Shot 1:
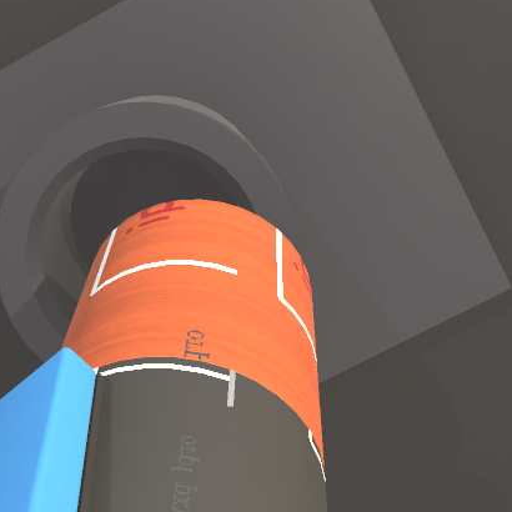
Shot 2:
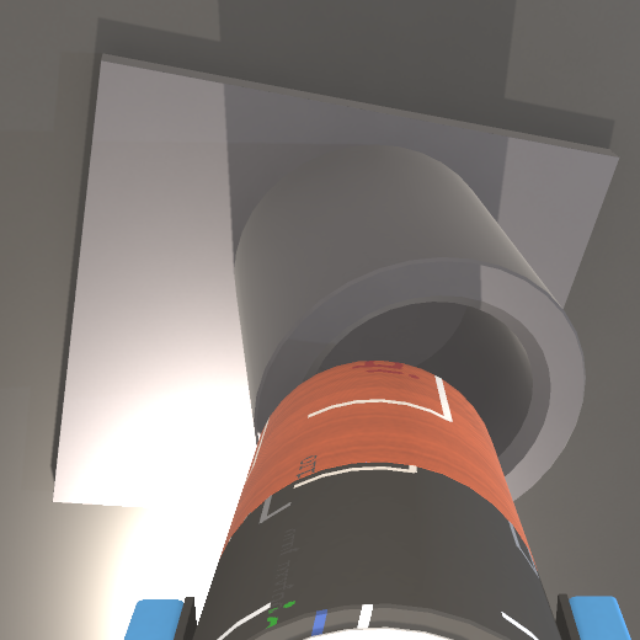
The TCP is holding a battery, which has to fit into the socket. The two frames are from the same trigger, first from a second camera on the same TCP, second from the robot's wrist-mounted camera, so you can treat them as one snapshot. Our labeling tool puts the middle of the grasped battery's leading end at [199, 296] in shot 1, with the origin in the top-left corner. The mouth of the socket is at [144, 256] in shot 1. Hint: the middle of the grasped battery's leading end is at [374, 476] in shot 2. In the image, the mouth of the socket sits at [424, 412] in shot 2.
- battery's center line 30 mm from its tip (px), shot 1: [178, 441]
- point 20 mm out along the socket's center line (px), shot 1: [135, 288]
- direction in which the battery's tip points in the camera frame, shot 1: [0.12, -0.47, 0.88]
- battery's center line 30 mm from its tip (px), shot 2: [375, 591]
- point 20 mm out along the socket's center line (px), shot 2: [462, 504]
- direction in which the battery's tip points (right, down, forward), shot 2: [0.00, -0.22, 0.98]
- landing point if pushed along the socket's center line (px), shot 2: [363, 439]
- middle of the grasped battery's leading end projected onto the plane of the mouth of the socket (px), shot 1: [198, 282]
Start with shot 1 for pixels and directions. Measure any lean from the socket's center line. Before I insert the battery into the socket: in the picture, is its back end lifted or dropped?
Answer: Dropped
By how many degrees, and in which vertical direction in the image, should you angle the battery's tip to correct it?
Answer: 19° down
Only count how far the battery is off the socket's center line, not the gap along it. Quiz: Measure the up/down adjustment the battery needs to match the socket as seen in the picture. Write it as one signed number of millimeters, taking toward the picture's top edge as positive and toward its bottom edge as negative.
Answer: +4.2 mm
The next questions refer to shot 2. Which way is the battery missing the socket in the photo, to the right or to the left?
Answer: It's missing it to the left.
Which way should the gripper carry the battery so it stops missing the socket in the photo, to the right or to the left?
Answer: It should carry it to the right.
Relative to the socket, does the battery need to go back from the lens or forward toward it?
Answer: Forward toward the lens, 0.9 mm.
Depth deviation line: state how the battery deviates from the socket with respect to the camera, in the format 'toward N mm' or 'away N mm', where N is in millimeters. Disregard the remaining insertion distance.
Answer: away 0.9 mm
